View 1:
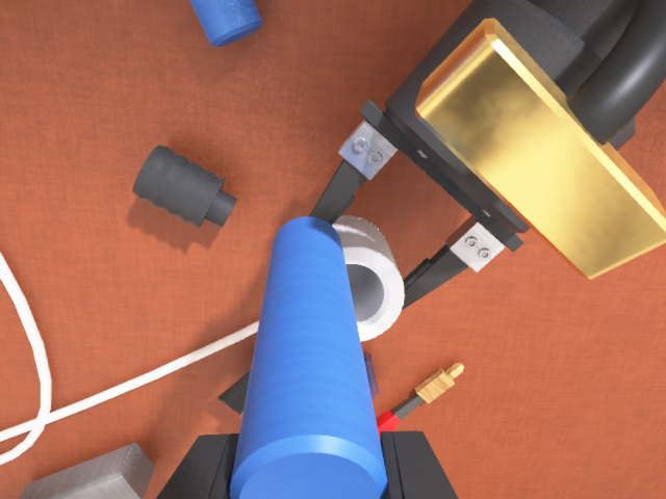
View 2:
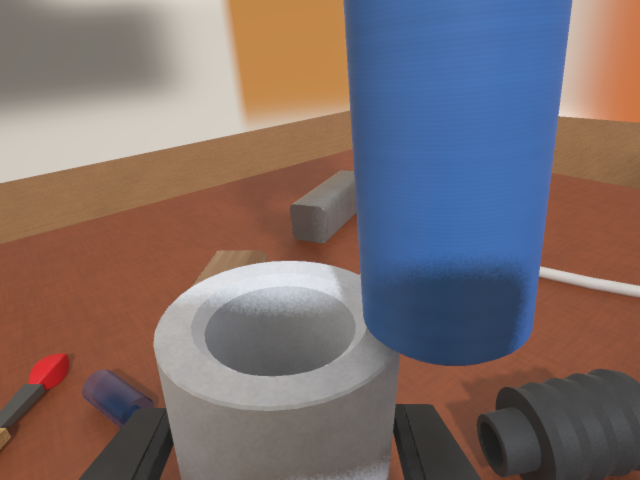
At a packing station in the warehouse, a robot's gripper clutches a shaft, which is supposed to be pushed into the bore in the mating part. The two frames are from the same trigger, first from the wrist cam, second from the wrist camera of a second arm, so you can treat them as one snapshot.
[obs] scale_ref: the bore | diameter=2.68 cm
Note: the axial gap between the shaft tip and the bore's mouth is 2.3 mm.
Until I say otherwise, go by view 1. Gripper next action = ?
Tilt the shaft's rear end 2.6 degrees left and 4.6 degrees to the near side, pivoting on its tip. Shift the shaft 17.1 mm right and 22.0 mm to the far side. Then slide it straight in.

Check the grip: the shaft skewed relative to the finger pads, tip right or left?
left
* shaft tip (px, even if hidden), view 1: (307, 247)
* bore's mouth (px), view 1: (351, 296)
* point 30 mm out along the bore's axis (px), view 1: (356, 334)
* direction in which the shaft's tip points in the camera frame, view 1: [-0.06, -0.40, 0.91]
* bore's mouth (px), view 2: (280, 315)
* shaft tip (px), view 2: (443, 320)
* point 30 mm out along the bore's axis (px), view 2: (271, 146)
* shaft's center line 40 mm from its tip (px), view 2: (449, 57)
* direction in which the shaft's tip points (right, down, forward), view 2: [0.09, 0.92, 0.39]
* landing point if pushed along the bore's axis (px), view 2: (441, 331)
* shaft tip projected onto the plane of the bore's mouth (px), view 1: (307, 245)

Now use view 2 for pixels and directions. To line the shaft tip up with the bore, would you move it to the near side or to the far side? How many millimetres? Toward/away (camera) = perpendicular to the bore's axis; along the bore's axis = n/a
far side, 2.1 mm

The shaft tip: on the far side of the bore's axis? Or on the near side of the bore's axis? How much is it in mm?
near side, 2.1 mm
